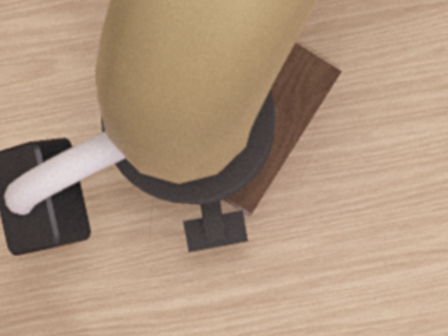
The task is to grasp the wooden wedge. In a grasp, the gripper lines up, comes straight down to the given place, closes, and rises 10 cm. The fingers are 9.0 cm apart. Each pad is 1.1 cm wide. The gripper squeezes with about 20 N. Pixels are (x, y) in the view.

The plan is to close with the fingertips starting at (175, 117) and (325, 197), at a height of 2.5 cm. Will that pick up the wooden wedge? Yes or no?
Yes
